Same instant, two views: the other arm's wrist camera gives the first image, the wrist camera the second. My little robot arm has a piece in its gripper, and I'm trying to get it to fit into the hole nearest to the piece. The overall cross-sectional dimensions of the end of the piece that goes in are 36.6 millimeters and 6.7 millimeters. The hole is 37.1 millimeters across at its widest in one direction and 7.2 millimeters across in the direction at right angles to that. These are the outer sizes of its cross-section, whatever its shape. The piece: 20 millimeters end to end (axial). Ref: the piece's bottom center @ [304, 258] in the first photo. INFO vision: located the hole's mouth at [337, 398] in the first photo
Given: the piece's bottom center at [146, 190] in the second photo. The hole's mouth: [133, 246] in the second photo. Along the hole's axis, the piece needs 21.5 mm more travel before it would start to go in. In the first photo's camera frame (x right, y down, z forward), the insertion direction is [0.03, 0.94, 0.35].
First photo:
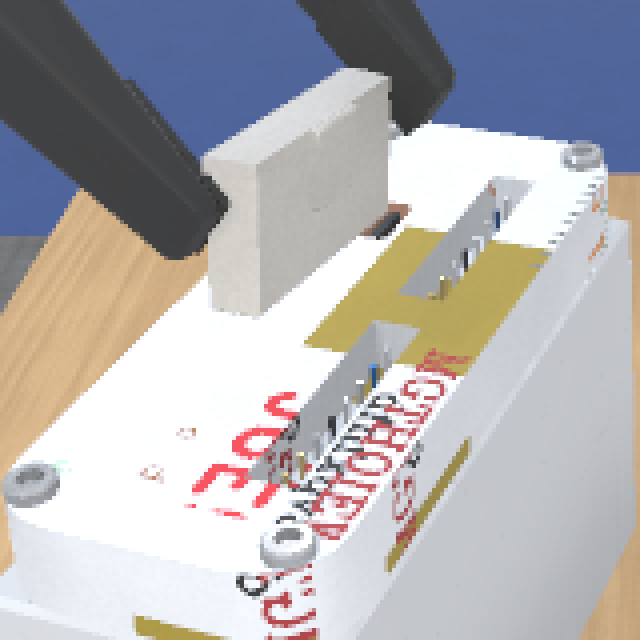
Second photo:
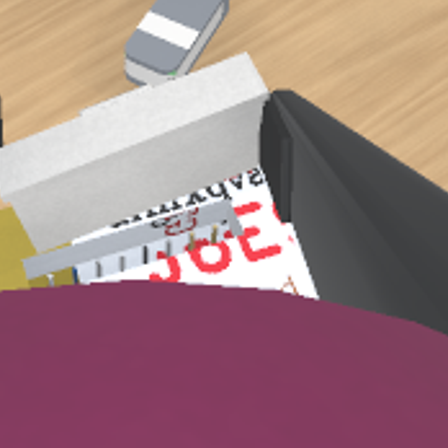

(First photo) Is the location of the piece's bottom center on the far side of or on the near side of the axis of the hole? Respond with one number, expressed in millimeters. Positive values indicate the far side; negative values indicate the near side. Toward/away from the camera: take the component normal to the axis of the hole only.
0
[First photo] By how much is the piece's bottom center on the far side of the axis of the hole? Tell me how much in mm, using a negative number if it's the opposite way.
0
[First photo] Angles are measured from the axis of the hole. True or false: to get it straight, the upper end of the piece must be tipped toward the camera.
True
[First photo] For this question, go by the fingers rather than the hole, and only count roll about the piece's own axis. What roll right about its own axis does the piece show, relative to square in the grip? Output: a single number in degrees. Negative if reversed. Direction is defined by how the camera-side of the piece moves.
19
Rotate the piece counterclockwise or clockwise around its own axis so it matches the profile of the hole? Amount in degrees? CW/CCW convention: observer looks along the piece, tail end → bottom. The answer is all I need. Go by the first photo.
Clockwise, 1°
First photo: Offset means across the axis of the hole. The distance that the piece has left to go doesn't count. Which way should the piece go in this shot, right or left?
It should go right.
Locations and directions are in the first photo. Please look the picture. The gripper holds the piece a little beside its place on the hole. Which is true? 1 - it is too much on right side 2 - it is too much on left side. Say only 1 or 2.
2
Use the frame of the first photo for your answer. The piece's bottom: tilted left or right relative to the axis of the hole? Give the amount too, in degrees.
Left, 4°
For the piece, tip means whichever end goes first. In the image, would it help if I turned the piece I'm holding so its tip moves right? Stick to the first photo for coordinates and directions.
Yes
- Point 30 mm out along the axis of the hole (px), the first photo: [321, 196]
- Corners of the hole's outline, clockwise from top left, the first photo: [374, 320], [421, 328], [295, 488], [244, 477]
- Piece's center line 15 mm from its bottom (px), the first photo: [304, 146]
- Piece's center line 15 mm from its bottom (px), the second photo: [131, 139]
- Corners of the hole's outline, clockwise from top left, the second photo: [21, 259], [228, 198], [245, 234], [32, 298]
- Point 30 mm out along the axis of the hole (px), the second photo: [131, 150]
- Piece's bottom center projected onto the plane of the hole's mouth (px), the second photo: [146, 256]
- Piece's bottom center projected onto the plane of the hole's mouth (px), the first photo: [317, 401]
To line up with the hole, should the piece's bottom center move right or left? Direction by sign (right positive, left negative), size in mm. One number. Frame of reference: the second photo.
-2
